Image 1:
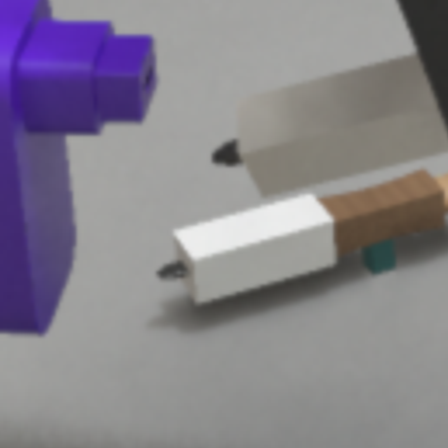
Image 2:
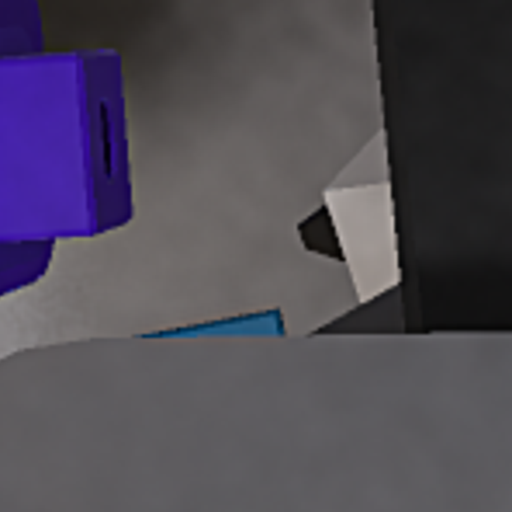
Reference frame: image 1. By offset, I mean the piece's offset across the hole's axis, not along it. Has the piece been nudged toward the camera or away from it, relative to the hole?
Toward it

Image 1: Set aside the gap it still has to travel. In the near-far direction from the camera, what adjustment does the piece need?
Move it farther from the camera.

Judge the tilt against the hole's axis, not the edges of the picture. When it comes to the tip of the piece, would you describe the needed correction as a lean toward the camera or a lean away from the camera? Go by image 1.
Toward

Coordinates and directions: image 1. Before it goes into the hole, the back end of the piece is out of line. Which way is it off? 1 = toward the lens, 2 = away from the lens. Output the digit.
1

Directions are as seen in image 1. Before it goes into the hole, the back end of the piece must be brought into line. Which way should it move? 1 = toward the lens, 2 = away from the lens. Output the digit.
2

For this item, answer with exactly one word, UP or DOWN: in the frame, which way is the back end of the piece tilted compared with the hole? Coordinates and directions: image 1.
UP

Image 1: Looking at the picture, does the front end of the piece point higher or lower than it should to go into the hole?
lower

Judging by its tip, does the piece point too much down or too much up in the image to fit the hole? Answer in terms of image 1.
down

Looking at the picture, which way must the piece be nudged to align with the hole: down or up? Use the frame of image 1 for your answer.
Up
